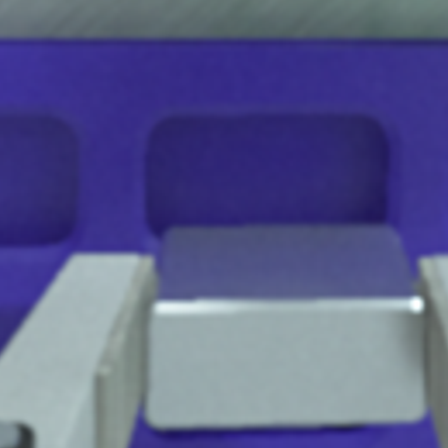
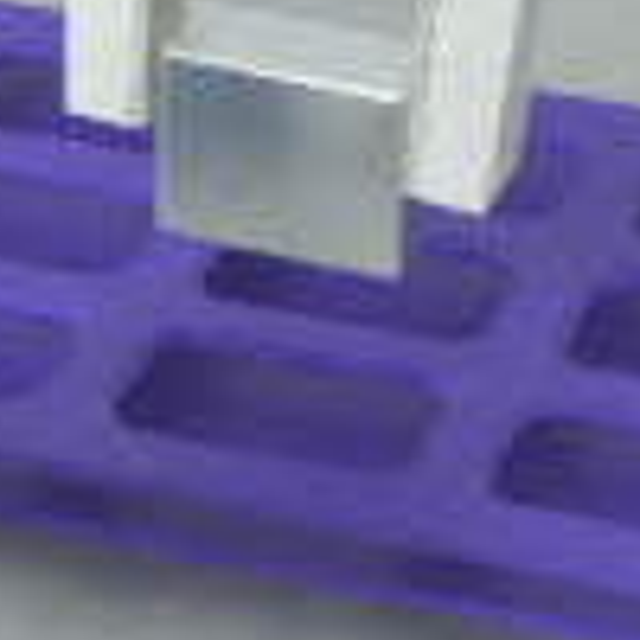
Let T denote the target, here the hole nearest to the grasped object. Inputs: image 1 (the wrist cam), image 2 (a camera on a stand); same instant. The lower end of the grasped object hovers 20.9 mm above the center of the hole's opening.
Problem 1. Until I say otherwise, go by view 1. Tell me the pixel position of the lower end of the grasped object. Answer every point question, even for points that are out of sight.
[280, 275]

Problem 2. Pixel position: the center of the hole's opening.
[268, 181]

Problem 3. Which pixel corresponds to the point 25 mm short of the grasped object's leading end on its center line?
[287, 359]

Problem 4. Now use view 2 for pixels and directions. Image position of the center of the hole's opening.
[277, 398]

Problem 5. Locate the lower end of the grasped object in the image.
[292, 230]

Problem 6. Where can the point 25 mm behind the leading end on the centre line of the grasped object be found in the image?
[299, 59]

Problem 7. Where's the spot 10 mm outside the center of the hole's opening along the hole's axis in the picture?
[275, 334]

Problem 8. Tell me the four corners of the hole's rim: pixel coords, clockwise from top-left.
[161, 328], [451, 382], [398, 472], [101, 414]

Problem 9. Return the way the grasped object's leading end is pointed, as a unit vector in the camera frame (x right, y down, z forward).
[-0.03, 0.83, 0.56]

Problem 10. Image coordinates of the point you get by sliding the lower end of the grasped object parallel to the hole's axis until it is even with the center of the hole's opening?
[295, 365]

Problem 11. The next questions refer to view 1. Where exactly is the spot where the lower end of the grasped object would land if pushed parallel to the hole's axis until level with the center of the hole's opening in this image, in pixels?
[270, 229]

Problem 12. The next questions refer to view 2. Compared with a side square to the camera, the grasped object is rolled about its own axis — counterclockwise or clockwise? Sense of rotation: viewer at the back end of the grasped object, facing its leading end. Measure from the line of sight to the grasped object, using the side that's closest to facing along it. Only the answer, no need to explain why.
Clockwise

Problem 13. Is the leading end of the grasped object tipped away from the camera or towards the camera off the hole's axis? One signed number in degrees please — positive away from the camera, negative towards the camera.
-1

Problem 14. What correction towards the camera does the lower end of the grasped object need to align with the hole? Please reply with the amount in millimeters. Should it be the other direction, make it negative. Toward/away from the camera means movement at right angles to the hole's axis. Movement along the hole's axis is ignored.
+7.6

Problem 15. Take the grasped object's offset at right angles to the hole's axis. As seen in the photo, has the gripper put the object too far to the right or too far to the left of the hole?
It has put it too far to the right.

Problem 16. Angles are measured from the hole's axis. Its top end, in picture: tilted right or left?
right

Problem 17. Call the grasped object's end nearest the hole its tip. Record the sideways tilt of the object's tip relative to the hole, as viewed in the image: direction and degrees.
Left, 3°

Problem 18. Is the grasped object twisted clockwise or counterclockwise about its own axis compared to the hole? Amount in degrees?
0°
